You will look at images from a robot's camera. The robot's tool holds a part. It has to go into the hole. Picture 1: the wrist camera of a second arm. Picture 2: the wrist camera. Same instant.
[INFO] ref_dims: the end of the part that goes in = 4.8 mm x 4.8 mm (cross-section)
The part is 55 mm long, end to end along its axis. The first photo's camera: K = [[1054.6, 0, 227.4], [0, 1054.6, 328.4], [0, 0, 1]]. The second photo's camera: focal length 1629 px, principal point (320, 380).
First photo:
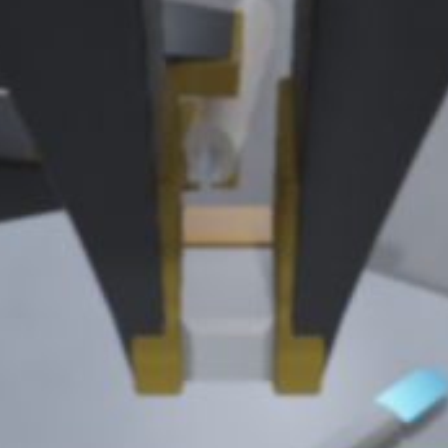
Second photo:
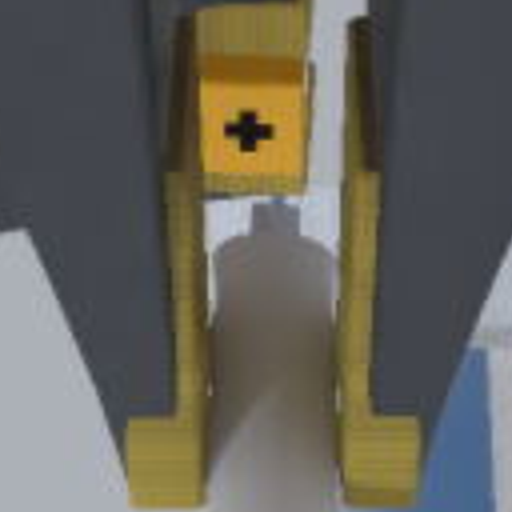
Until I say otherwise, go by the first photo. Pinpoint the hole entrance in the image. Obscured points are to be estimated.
(227, 237)
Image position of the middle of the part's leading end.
(202, 177)
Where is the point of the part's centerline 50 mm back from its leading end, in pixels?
(250, 30)
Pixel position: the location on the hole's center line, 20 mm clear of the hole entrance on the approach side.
(227, 155)
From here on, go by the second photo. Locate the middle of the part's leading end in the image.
(275, 208)
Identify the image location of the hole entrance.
(248, 131)
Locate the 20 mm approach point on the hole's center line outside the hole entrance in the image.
(237, 245)
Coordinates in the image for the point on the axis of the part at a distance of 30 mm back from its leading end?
(272, 461)
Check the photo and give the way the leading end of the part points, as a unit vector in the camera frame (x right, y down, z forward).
[-0.01, -0.80, 0.61]
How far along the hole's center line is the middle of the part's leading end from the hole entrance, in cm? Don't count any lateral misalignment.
1.91 cm
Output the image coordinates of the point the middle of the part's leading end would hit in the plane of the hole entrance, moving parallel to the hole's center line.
(283, 100)
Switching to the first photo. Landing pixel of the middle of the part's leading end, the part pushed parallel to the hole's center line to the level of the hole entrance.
(200, 256)
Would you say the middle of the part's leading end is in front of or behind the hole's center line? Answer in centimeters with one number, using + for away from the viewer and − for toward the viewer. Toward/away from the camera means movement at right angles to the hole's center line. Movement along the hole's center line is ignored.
0.38
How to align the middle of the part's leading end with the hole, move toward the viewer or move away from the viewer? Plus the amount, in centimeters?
Toward, 0.38 cm
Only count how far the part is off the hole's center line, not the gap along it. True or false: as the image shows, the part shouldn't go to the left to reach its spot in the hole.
True
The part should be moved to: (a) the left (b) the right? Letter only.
b
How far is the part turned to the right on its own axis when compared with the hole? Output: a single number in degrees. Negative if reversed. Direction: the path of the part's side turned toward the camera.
-8
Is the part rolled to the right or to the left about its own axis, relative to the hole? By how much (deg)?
Left, 8 degrees
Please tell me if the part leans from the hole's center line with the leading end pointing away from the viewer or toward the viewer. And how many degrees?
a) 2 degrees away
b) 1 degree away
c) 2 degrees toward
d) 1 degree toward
c
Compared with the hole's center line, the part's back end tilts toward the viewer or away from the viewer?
Away
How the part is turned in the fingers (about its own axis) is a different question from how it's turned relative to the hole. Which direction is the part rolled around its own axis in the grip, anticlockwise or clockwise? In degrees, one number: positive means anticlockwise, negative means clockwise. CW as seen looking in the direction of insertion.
-8
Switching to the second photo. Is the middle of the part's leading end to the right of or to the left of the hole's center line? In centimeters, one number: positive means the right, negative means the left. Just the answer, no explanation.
0.34
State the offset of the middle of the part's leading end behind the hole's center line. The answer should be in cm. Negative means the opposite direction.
-0.43
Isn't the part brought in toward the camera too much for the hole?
Yes
